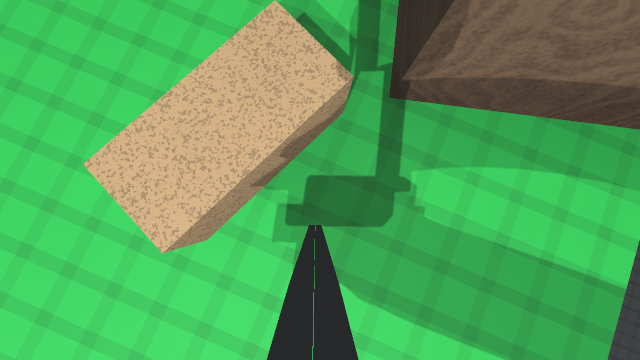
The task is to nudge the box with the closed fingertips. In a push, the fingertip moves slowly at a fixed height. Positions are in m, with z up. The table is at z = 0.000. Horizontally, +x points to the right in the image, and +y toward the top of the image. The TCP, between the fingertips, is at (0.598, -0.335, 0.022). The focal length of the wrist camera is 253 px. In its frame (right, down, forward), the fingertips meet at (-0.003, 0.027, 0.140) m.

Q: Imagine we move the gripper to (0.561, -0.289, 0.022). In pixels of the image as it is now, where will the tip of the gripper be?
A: (250, 147)

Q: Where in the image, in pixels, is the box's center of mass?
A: (237, 133)

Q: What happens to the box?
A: It slides along with almost no turn.

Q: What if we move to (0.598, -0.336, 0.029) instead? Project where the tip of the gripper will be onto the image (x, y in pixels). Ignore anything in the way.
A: (315, 232)

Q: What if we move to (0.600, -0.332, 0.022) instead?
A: (319, 223)
